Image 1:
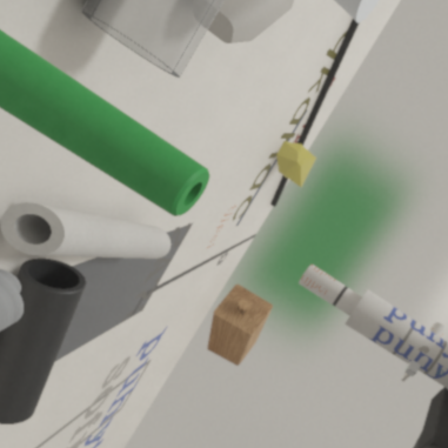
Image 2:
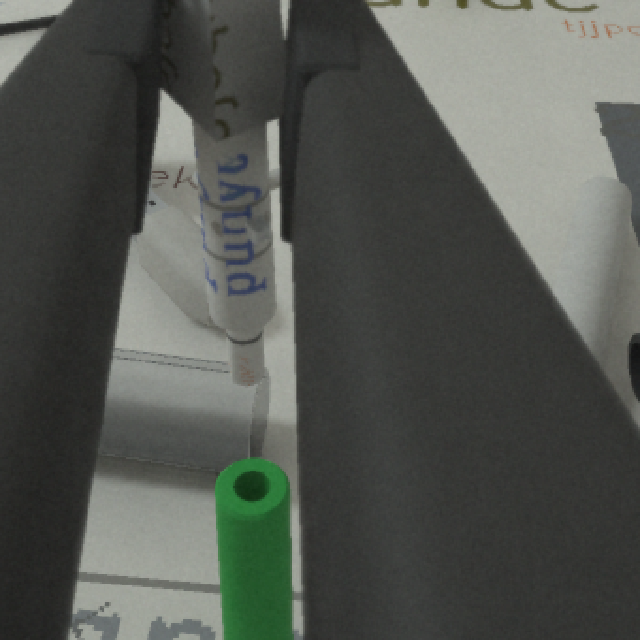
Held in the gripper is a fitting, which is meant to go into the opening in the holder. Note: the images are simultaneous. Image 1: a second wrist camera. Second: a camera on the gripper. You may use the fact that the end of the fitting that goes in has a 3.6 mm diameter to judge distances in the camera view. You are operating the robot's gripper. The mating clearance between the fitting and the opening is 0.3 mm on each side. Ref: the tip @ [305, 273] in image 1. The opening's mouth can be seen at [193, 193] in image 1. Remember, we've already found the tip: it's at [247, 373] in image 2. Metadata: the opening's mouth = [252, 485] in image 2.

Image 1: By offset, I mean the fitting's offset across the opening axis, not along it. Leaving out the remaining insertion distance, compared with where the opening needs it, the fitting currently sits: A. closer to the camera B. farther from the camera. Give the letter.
A
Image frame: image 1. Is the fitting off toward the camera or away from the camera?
toward the camera
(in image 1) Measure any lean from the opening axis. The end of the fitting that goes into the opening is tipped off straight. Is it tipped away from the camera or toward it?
away
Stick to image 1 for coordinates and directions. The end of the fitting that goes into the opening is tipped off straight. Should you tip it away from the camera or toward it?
toward
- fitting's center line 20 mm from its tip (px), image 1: [416, 345]
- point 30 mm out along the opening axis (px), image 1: [374, 311]
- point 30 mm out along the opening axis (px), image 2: [243, 267]
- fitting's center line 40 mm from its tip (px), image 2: [222, 31]
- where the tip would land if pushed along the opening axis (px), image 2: [252, 501]
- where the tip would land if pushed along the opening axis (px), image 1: [186, 197]
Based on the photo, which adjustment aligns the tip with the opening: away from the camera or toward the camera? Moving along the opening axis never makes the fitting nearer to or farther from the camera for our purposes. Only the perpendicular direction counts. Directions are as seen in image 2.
away
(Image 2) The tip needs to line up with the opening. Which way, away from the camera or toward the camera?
away
